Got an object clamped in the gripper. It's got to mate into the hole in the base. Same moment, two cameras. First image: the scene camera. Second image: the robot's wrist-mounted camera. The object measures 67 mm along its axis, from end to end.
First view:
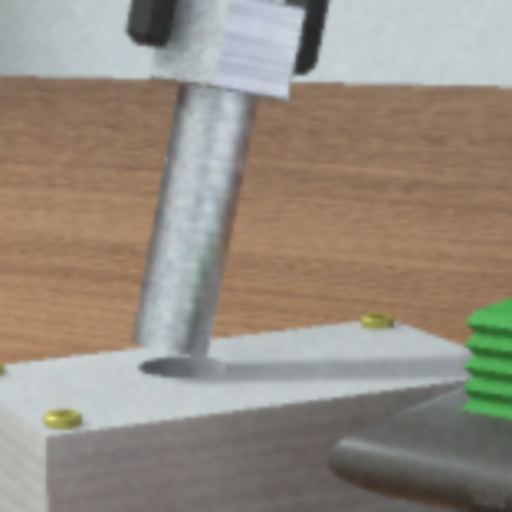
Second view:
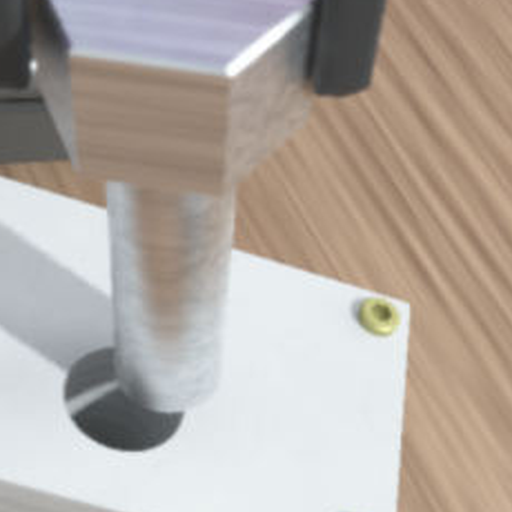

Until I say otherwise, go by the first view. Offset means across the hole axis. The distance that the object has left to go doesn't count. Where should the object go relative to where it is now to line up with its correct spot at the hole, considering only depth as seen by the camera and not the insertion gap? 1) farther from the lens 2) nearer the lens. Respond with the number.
1

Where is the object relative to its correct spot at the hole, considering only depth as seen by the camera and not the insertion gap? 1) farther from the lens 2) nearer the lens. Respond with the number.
2

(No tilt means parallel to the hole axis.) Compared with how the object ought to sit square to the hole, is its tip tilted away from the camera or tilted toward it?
Toward it

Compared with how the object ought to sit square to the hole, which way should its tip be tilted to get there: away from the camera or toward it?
Away from the camera

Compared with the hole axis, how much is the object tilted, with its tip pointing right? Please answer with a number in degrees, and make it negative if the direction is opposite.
-11

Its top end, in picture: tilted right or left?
right
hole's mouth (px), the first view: (182, 366)
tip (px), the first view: (168, 347)
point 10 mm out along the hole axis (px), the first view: (182, 317)
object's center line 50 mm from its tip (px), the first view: (219, 89)
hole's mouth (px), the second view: (124, 398)
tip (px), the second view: (169, 367)
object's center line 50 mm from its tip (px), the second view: (172, 102)
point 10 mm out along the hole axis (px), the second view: (140, 359)
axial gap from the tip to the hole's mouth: 5 mm
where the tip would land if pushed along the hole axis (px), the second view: (160, 386)
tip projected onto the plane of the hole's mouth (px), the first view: (169, 373)

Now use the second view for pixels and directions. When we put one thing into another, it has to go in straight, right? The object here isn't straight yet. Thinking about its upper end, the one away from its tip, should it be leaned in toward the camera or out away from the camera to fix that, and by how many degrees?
Out away from the camera, 4 degrees.

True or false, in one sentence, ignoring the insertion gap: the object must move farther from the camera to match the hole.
False, it must not move farther from the camera.

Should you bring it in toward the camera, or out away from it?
In toward the camera
